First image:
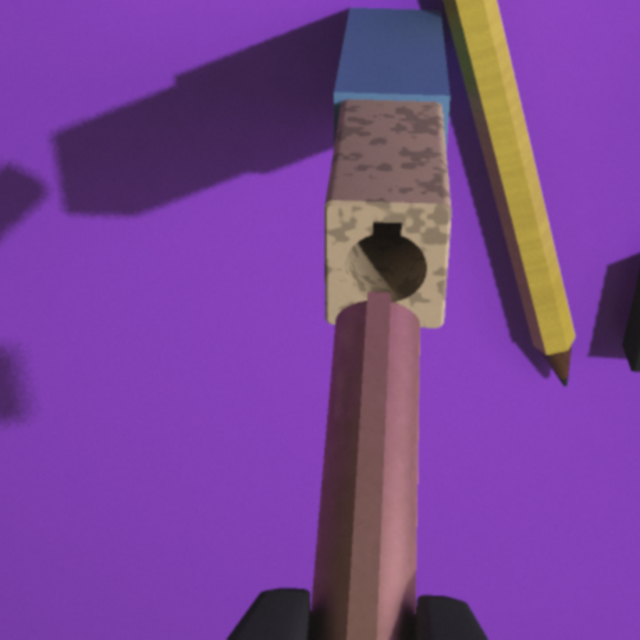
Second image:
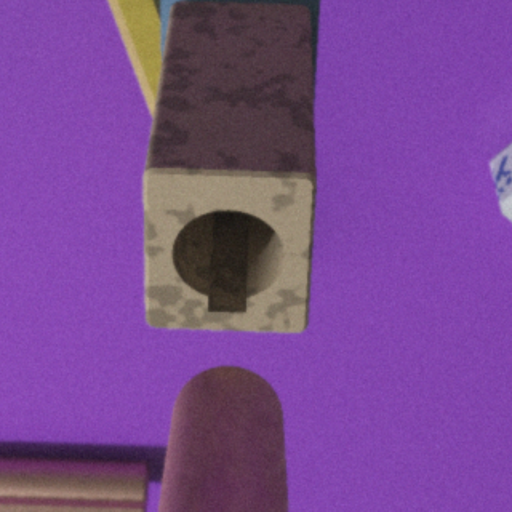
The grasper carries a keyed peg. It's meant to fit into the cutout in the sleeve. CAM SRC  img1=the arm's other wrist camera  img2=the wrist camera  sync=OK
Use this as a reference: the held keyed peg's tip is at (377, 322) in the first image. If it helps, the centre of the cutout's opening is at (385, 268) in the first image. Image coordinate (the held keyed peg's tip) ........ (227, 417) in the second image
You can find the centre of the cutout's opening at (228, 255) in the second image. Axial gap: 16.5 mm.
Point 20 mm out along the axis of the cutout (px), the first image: (382, 369)
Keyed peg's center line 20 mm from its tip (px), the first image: (368, 503)
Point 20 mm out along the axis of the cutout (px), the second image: (219, 414)
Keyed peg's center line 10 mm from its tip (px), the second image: (225, 471)
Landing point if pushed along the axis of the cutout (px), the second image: (234, 287)
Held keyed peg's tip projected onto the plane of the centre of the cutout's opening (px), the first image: (381, 243)
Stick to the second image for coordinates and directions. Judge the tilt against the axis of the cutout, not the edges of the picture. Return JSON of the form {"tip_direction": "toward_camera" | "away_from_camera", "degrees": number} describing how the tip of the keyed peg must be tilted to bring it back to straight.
{"tip_direction": "toward_camera", "degrees": 22}
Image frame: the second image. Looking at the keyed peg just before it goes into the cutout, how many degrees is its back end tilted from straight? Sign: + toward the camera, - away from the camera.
+22°
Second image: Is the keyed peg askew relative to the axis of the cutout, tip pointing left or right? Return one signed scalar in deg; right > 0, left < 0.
0
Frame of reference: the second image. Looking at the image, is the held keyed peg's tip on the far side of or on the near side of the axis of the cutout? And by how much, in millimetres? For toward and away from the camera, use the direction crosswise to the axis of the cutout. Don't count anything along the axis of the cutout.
3.6 mm to the far side
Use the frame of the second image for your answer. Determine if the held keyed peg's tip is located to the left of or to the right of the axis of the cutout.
Right
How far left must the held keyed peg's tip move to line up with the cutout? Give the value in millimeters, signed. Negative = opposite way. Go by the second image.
0.7
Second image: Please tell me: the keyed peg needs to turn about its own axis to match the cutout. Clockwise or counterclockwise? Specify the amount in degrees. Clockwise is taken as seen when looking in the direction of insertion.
1° counterclockwise
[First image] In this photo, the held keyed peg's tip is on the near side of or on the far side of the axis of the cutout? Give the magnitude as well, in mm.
3.6 mm to the near side
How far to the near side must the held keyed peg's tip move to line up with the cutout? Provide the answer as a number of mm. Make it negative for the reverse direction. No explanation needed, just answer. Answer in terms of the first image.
-3.6
